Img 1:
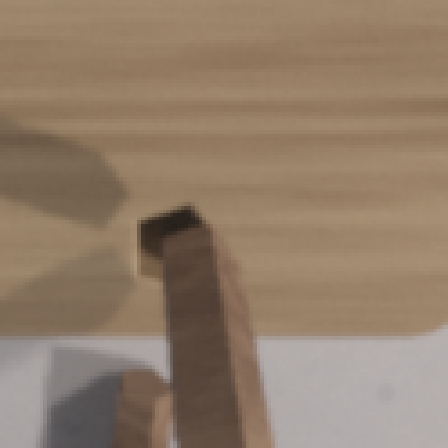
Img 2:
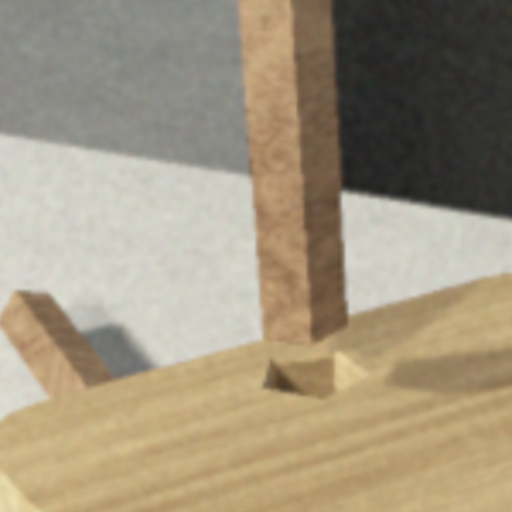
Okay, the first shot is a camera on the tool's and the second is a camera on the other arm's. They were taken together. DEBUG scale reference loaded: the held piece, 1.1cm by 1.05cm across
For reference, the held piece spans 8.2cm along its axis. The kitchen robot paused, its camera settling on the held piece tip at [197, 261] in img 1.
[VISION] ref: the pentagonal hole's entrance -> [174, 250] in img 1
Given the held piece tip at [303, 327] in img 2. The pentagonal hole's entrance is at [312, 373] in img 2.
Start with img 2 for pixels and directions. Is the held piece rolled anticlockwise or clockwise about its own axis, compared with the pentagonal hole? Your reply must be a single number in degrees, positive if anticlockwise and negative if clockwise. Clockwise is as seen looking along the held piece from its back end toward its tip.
0
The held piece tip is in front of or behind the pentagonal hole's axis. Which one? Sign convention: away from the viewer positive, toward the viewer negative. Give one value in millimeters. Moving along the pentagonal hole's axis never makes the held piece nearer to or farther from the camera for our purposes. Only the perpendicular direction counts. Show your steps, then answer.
Img 2: tip at [303, 327], pentagonal hole at [312, 373]
Img 1: tip at [197, 261], pentagonal hole at [174, 250]
Let g be the gap along the axis, d the offset away from img 2's camera, and s the offset to the right in img 2
s ≈ -0.9 mm
In img 2 it looks 5.8 mm out along the axis: 0.89 g + 0.45 d = 5.8
In img 1 it looks 3.0 mm across the axis (right is positive): -0.53 d - 0.85 s = 3.0
Solving: g = 8.6 mm, d = -4.2 mm
=> -4.2
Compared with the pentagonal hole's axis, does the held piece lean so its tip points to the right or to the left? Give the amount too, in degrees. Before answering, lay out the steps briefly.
Tip at [303, 327]
30 mm back along its center line: [289, 107]
If it were straight, that would be at [292, 106]
The difference has a component of 3.3 px to the left
At about 8.21 px/mm, that's 3.3 / 8.21 = 0.4 mm
Its back end leans asin(0.4 / 30) = 1° that way, so its tip points to the right
=> right, 1°
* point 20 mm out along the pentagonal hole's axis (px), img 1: [180, 338]
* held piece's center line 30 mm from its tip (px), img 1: [216, 414]
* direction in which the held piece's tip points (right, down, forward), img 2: [0.07, 0.92, 0.37]
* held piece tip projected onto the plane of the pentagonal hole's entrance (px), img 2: [306, 389]
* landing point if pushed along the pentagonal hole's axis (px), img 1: [193, 227]
